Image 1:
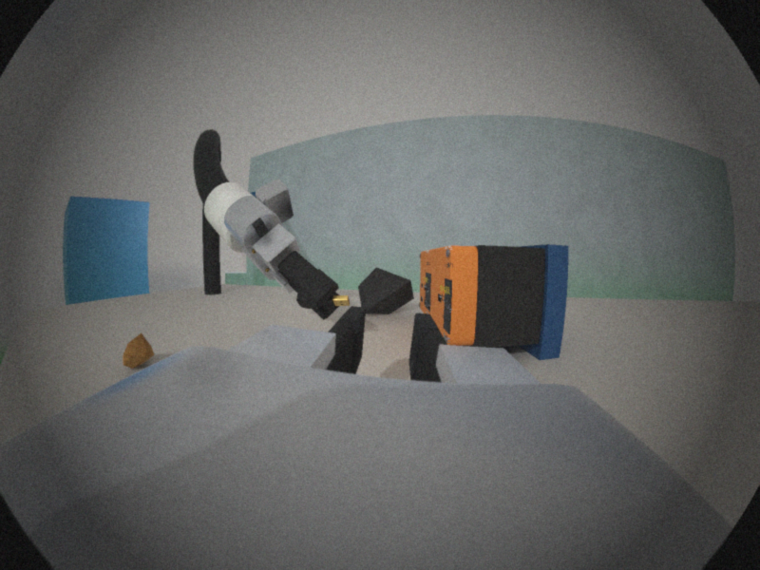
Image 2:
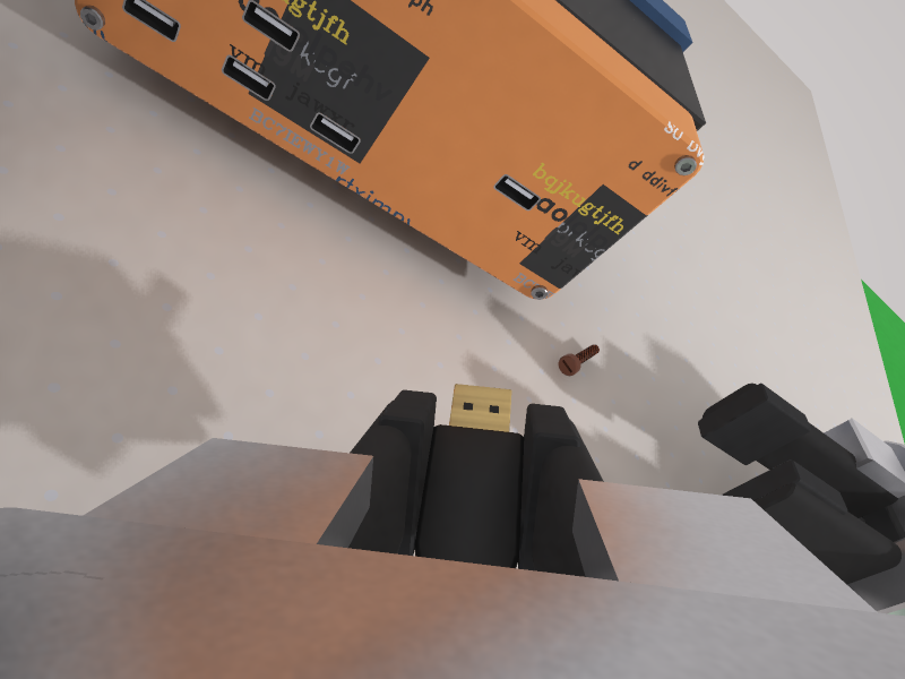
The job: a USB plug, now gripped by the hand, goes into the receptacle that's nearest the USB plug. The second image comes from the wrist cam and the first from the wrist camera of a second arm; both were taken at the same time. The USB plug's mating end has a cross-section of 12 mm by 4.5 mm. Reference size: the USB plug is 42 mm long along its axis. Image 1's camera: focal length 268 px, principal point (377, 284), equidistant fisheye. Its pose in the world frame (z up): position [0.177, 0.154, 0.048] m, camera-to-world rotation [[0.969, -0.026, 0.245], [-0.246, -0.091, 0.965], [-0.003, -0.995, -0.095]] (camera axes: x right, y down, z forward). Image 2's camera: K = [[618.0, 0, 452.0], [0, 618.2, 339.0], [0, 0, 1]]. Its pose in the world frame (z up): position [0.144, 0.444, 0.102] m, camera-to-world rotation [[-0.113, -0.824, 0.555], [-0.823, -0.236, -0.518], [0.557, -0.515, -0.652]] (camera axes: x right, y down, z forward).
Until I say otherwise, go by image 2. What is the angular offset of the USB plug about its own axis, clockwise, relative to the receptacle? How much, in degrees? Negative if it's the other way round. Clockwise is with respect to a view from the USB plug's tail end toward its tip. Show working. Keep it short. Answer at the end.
Across its tip, its midline runs from (454, 389) to (511, 395)
Matched to the receptacle, that would run from (459, 380) to (505, 404)
So it's rolled about 33° counterclockwise
Answer: -33
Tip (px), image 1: (348, 300)
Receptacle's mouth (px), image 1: (439, 298)
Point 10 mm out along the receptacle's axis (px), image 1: (427, 298)
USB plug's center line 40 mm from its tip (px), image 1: (301, 300)
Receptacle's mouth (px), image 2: (517, 192)
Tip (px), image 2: (482, 392)
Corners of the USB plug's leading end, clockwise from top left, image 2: (454, 382), (512, 388), (510, 401), (454, 395)
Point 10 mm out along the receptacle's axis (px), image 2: (515, 213)
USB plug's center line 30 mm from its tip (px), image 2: (469, 525)
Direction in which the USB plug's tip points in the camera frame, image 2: [0.11, -0.73, 0.67]
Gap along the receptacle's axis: 73.6 mm
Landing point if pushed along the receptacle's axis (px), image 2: (502, 193)
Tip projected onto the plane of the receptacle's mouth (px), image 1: (438, 300)
